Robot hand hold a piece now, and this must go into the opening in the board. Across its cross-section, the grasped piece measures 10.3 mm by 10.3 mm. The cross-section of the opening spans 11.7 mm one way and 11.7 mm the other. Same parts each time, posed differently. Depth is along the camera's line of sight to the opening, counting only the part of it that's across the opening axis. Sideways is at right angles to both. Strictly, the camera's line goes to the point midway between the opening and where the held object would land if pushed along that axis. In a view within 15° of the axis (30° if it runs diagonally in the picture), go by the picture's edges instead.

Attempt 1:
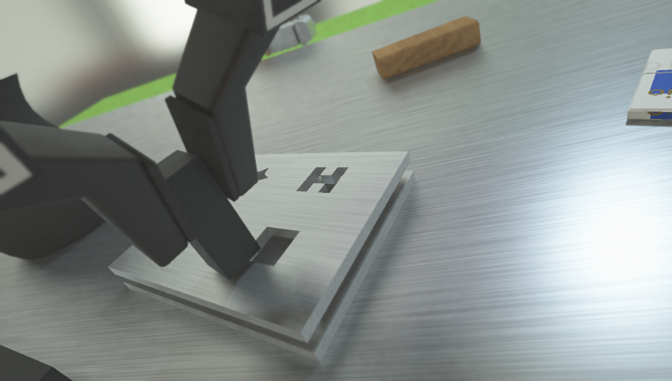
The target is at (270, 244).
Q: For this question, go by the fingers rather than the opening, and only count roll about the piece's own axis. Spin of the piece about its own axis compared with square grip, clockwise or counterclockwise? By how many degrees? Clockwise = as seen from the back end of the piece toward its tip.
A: 4 deg clockwise

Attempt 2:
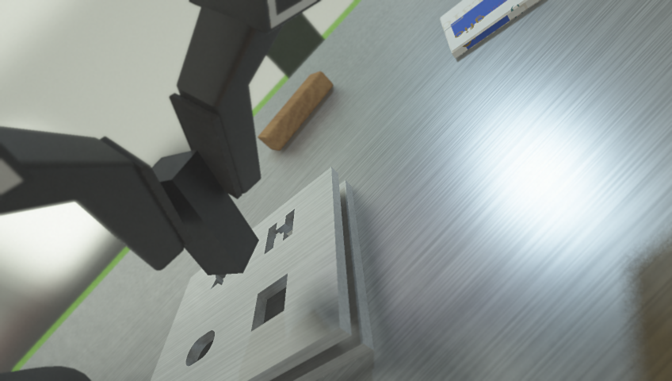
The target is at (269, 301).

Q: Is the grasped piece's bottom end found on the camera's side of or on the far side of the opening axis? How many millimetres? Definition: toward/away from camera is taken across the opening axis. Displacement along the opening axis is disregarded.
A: 2.6 mm to the far side

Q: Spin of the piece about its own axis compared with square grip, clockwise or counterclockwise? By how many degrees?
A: 25 deg counterclockwise

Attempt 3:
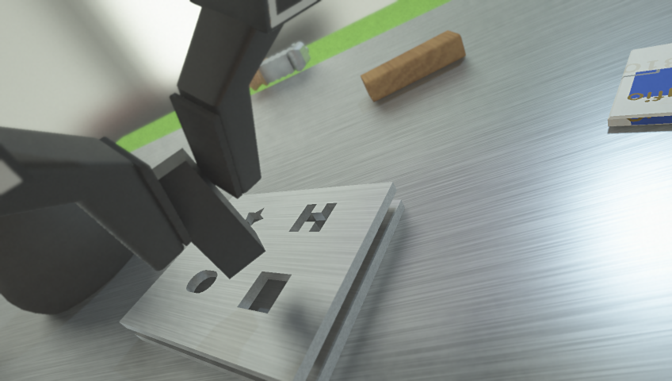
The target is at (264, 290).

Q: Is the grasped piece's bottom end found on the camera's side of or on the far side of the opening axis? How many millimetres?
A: 0.3 mm to the far side

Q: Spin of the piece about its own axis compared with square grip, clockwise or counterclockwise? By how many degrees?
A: 25 deg clockwise

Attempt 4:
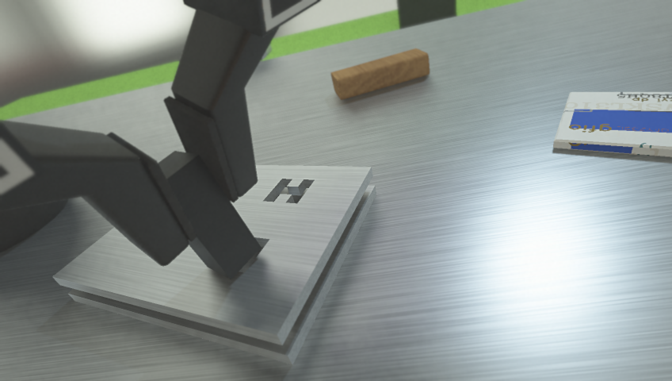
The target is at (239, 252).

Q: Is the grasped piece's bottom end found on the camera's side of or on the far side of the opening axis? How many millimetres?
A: 2.3 mm to the camera's side

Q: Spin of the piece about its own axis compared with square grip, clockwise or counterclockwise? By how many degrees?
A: 0 deg

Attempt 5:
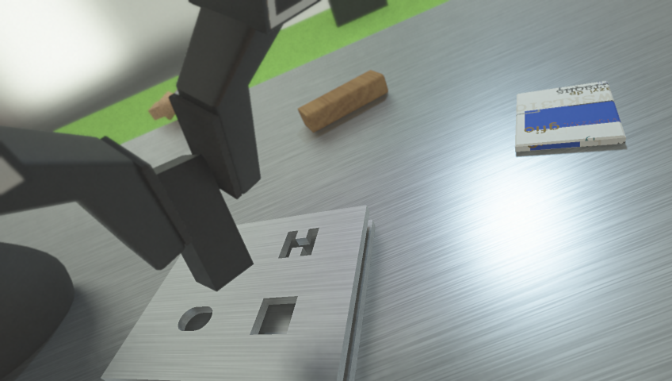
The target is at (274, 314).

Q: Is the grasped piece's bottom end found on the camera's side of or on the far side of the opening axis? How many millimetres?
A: 3.1 mm to the camera's side

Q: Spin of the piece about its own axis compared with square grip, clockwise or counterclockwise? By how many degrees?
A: 1 deg counterclockwise

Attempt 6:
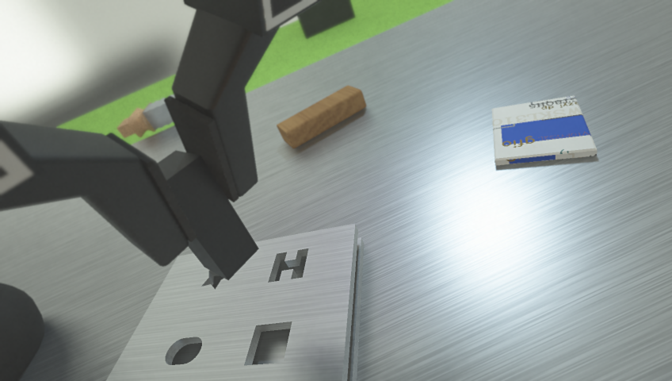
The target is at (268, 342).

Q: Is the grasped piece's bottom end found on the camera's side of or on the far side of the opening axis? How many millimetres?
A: 4.3 mm to the far side

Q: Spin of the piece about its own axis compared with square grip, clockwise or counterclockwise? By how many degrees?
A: 0 deg

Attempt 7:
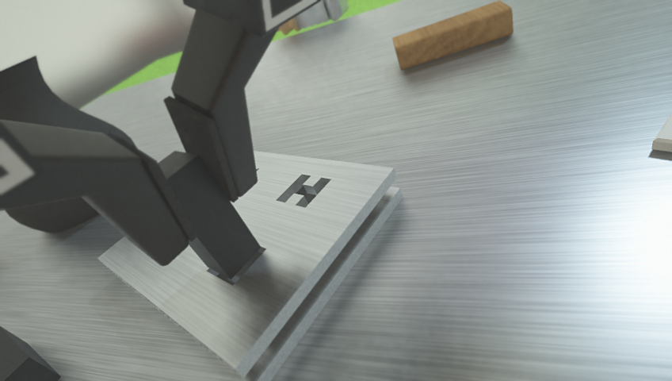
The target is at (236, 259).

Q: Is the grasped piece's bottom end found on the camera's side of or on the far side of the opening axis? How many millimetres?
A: 0.0 mm

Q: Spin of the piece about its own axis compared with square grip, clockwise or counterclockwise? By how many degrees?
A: 0 deg

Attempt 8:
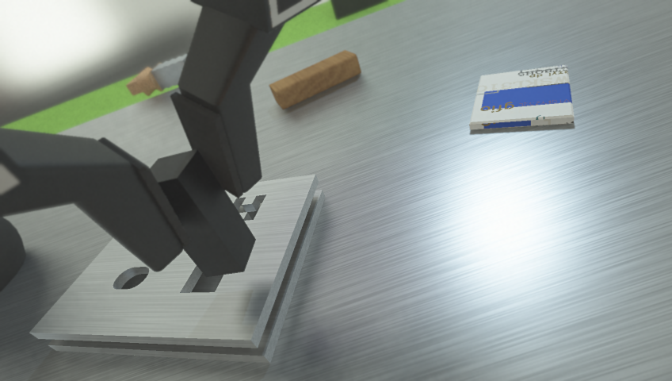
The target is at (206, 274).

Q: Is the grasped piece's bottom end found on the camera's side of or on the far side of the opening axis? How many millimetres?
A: 12.4 mm to the camera's side

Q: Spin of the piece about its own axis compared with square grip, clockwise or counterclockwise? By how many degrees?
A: 31 deg counterclockwise
